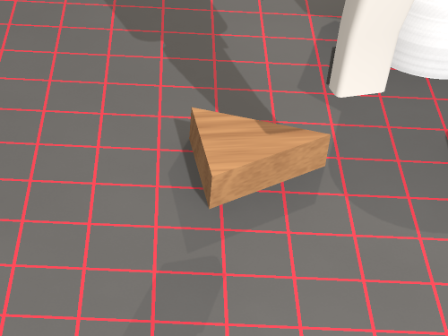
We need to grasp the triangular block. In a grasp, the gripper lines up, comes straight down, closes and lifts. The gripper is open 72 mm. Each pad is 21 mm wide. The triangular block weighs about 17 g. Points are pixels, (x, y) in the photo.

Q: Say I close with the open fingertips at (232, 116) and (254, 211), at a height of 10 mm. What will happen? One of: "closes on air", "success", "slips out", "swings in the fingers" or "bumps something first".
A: success
